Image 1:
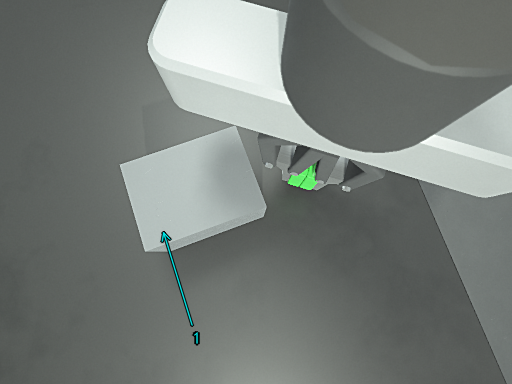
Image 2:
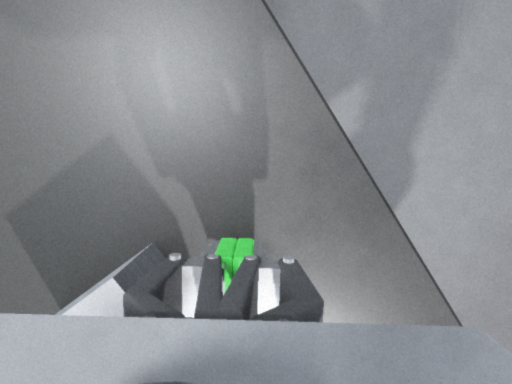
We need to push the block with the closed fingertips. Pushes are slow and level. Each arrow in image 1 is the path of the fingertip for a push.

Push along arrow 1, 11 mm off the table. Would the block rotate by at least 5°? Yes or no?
Yes
